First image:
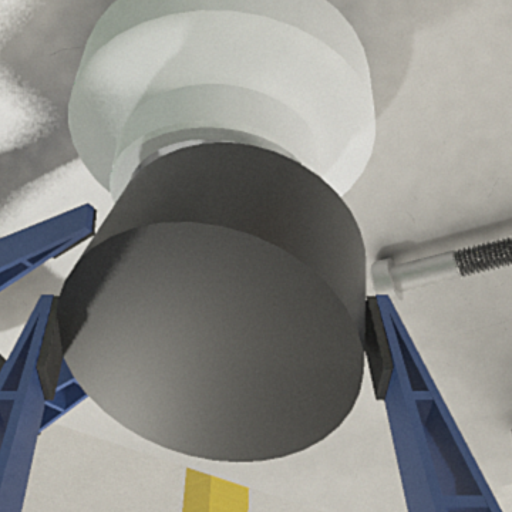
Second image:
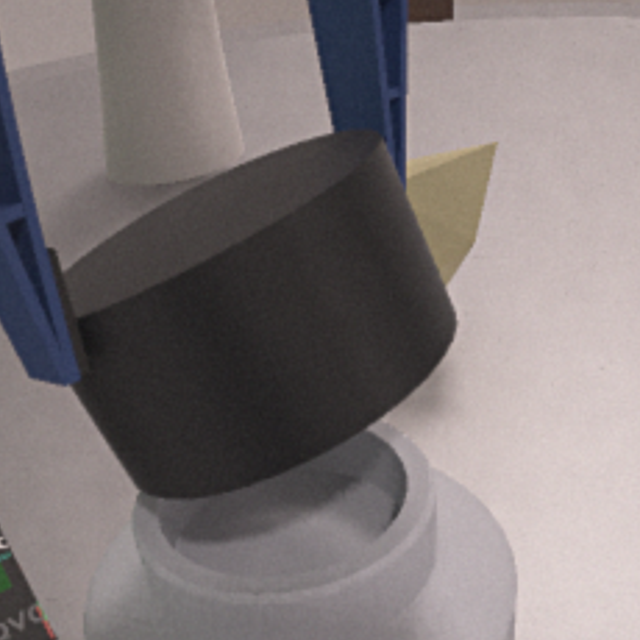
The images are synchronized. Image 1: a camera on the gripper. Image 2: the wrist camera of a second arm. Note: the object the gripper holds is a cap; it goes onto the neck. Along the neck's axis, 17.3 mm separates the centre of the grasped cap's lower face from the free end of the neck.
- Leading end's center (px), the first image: x=234, y=258
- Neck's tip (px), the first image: x=214, y=201
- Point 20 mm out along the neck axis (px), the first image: x=208, y=269
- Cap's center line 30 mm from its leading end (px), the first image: x=204, y=352
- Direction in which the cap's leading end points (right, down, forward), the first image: [0.21, -0.48, 0.85]
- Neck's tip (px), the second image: x=281, y=488
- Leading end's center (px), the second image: x=287, y=384
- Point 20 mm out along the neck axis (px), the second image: x=265, y=388
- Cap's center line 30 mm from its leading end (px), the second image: x=201, y=220
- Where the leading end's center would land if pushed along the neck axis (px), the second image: x=299, y=469
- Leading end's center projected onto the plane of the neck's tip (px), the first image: x=237, y=199

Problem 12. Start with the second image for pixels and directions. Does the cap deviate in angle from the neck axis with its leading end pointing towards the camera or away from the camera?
Towards

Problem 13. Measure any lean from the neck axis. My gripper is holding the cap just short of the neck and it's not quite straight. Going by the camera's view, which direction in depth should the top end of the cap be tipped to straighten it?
Toward the camera

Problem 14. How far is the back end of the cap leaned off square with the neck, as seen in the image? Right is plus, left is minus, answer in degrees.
-18°

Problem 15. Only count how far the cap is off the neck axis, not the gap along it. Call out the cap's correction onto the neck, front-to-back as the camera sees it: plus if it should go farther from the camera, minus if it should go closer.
-5 mm

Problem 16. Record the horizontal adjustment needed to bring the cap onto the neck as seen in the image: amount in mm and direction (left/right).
3 mm left

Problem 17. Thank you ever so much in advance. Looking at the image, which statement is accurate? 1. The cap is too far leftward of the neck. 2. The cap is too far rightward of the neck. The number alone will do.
2

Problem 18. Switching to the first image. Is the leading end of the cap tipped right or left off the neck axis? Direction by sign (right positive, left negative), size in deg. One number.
+9

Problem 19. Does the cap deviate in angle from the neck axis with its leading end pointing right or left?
Right
